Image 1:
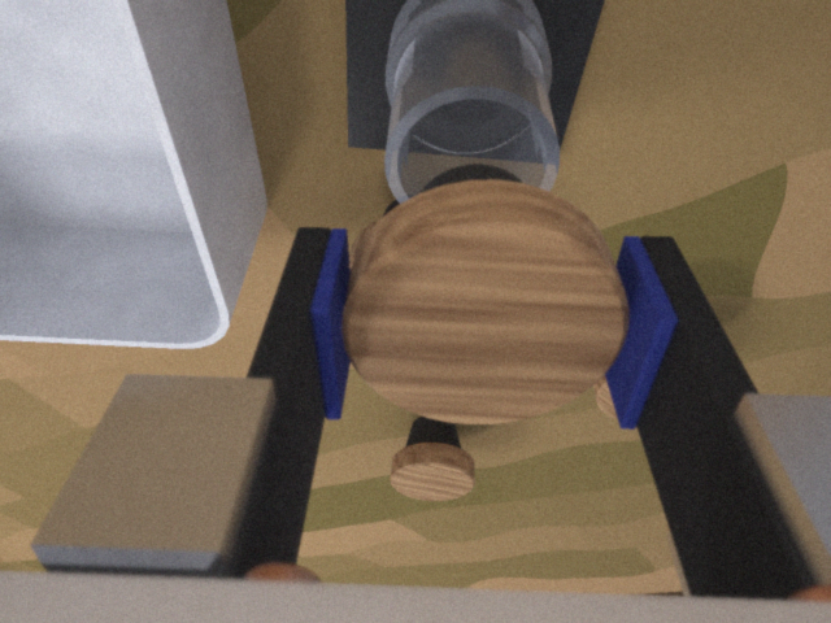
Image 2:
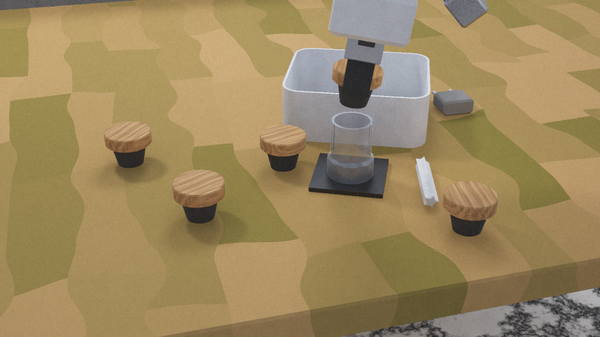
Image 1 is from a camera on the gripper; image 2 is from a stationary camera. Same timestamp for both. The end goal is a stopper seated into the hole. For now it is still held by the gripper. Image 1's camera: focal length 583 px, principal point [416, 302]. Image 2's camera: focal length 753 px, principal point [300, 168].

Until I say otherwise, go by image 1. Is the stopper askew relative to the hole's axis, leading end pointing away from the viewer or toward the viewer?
Away

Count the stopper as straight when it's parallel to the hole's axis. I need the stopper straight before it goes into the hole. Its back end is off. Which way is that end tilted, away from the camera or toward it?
Toward the camera.

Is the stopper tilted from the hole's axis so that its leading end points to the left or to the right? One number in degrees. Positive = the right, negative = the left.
-1
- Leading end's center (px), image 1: [473, 219]
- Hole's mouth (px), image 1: [471, 167]
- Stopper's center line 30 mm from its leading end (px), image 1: [482, 330]
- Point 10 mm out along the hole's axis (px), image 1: [472, 197]
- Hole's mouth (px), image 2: [352, 120]
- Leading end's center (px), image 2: [353, 102]
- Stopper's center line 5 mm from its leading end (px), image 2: [354, 97]
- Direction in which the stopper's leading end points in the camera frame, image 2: [-0.10, 0.86, 0.51]
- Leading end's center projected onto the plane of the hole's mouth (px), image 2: [352, 120]
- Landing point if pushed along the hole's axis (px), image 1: [471, 166]

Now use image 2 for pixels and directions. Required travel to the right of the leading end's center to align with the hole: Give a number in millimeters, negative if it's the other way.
-0.2

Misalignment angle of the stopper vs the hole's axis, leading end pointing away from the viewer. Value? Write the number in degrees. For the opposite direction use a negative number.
1
